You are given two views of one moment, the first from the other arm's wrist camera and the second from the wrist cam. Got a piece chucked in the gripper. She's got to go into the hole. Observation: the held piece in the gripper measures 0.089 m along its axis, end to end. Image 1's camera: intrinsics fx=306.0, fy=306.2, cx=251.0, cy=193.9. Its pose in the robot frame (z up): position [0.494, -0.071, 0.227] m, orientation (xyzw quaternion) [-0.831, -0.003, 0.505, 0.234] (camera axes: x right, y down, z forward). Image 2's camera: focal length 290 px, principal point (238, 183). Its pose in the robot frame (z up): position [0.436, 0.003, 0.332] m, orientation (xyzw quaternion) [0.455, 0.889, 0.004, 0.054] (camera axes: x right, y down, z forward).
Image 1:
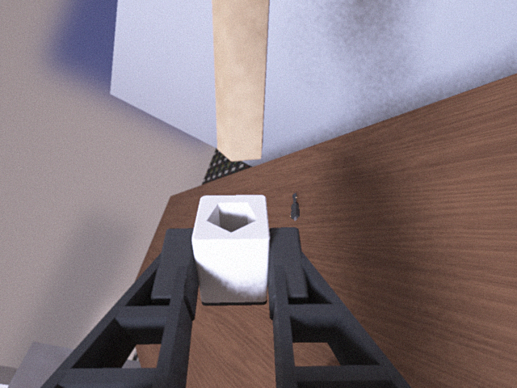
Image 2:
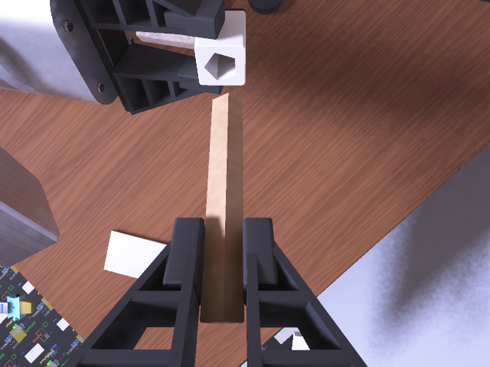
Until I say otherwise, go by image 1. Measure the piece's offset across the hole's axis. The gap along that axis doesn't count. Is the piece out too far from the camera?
Yes
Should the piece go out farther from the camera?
No
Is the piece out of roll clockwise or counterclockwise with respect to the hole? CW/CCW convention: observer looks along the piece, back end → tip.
Clockwise
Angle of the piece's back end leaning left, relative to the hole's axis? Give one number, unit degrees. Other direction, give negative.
-2
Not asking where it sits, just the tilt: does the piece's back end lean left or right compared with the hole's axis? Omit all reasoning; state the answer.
Right
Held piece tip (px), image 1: (241, 152)
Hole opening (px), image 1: (232, 215)
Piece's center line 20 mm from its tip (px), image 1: (242, 78)
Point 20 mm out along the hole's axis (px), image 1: (229, 157)
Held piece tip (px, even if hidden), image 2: (227, 103)
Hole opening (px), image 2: (221, 67)
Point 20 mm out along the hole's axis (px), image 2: (219, 97)
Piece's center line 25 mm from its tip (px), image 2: (226, 149)
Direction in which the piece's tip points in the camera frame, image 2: [0.00, -0.88, 0.47]
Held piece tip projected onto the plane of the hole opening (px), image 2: (228, 73)
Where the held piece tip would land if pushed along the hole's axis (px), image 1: (243, 208)
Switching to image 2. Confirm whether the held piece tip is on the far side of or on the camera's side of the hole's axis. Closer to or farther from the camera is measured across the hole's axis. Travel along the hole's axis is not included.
Far side
